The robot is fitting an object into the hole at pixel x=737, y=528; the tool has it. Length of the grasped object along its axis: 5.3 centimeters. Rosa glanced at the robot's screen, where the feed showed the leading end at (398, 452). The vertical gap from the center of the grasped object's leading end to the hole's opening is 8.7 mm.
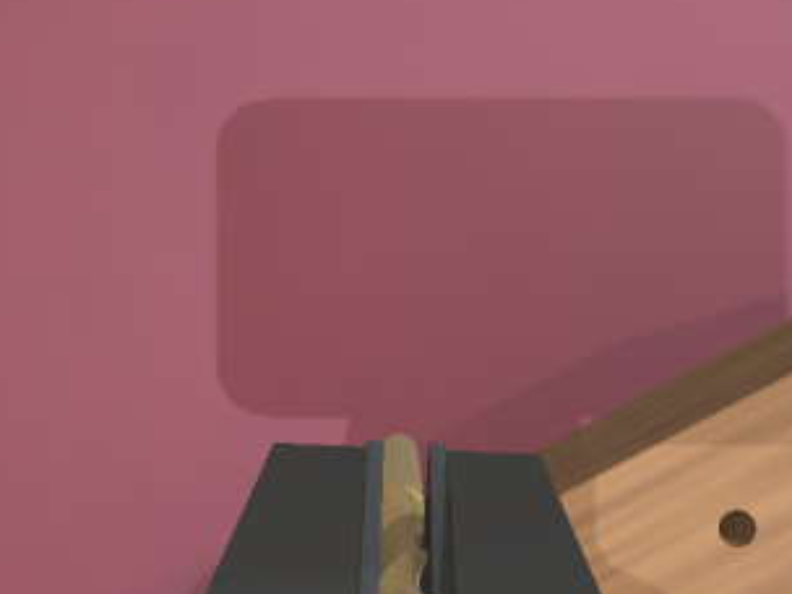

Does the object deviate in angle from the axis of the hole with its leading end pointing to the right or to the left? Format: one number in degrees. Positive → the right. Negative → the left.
+1
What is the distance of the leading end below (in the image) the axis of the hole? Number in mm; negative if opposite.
-10
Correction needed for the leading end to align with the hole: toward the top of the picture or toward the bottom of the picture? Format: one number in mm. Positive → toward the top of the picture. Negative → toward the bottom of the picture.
-10
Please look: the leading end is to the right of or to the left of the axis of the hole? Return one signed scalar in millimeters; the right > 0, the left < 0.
-39
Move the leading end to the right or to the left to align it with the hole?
right
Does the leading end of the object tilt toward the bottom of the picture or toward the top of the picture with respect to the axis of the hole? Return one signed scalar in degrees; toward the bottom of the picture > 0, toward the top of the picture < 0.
-2
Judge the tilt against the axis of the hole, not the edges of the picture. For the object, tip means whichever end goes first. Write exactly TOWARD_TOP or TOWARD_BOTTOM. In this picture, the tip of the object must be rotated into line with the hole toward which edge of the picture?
TOWARD_BOTTOM
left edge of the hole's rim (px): (718, 528)
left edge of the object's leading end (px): (383, 452)
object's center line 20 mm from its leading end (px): (400, 497)
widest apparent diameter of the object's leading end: 30 px
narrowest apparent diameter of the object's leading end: 30 px
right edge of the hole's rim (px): (756, 528)
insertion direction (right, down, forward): [0.00, 0.00, 1.00]
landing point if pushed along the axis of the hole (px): (396, 439)
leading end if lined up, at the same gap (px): (763, 547)
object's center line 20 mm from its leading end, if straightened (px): (404, 489)
